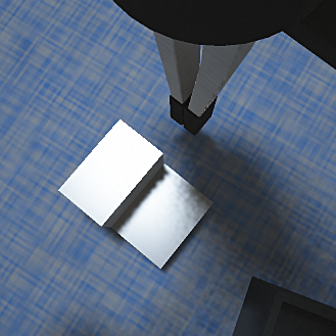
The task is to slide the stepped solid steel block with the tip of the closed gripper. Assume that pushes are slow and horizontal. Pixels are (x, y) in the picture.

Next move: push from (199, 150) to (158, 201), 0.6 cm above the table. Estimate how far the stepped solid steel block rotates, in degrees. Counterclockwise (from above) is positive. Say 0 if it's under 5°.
-19
